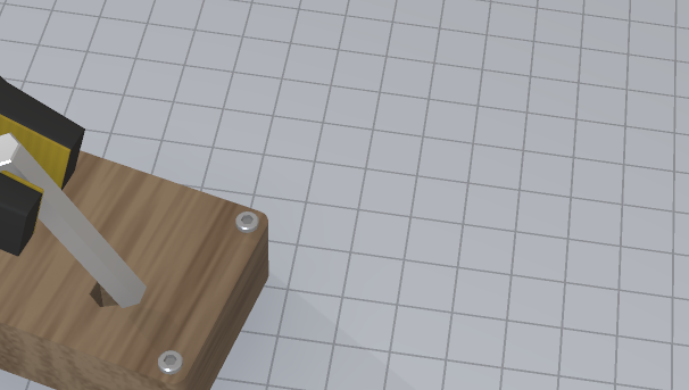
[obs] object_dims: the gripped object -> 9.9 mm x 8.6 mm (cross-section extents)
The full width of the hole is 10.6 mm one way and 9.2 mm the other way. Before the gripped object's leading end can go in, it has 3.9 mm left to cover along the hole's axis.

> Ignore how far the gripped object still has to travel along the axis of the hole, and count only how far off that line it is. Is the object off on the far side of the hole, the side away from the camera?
No
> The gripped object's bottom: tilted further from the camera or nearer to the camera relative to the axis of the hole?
further
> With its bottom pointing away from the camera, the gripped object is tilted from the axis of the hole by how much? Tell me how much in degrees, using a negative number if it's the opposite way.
2
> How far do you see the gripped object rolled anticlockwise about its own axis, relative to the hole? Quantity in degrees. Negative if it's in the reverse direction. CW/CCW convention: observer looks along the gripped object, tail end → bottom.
0
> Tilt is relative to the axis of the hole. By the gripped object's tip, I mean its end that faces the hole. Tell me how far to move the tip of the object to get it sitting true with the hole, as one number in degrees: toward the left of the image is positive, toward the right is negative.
19°
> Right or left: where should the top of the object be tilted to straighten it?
right
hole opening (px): (109, 291)
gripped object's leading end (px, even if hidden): (130, 292)
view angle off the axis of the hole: 34 deg
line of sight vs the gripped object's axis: 37 deg
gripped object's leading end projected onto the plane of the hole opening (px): (131, 300)
